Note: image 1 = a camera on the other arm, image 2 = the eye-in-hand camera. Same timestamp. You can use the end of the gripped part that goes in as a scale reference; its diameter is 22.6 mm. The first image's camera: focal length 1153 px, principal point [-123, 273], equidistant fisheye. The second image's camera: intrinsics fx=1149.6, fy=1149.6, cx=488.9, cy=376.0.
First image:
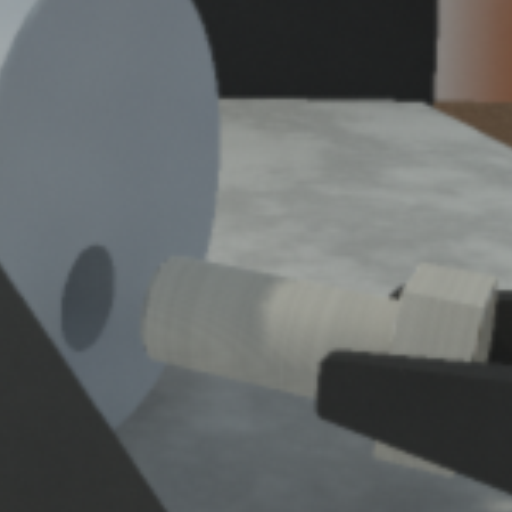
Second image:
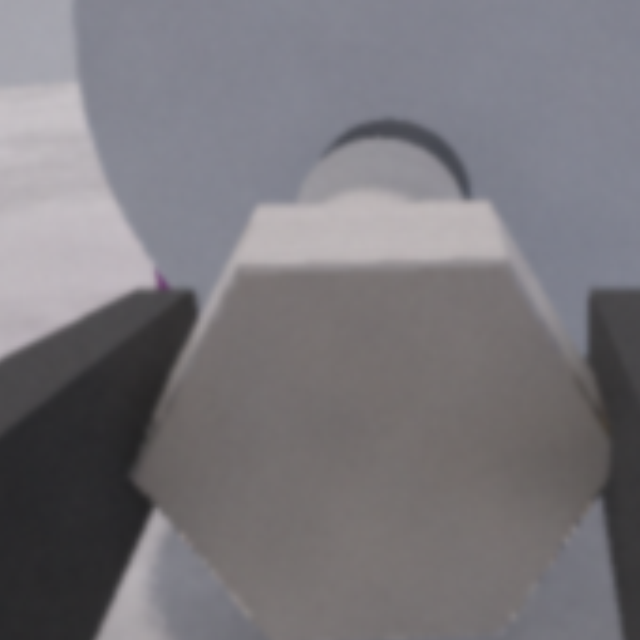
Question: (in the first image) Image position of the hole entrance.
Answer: [88, 298]
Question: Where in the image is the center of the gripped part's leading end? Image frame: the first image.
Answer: [157, 305]
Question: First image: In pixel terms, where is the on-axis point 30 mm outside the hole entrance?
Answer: [212, 324]
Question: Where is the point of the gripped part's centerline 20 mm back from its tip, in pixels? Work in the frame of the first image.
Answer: [246, 325]
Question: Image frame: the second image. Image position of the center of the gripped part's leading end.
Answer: [381, 218]
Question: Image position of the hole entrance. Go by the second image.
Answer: [391, 200]
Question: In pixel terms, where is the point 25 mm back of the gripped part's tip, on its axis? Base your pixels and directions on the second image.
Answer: [381, 281]
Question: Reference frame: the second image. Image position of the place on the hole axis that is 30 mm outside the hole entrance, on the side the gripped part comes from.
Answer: [377, 258]
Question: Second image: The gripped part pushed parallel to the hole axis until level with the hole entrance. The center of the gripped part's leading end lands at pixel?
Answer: [388, 189]
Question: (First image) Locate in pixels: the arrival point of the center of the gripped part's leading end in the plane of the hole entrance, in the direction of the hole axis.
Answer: [88, 291]
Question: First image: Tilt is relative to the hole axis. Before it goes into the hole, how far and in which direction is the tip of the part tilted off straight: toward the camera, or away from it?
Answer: 4° toward the camera
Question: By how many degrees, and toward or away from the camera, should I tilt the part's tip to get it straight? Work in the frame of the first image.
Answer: 4 degrees, away from the camera.
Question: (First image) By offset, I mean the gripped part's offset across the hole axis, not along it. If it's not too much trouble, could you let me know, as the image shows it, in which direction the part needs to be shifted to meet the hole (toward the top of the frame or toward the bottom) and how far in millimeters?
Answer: Toward the bottom of the frame, 1.4 mm
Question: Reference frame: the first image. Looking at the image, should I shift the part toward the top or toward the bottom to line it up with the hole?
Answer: Shift it toward the bottom of the image.
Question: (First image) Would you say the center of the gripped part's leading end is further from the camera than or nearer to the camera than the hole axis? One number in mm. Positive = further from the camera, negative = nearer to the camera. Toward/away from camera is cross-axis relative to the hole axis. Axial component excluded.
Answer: -1.0
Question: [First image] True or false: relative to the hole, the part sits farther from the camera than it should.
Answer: False
